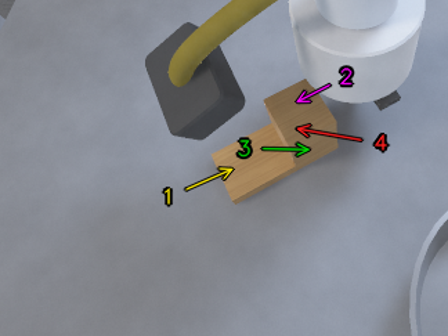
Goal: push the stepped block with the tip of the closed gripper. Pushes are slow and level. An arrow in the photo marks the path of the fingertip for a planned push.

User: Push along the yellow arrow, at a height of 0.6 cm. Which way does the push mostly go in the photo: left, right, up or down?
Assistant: right

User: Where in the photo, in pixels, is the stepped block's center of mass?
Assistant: (291, 133)

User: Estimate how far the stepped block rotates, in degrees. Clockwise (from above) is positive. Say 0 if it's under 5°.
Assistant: 0
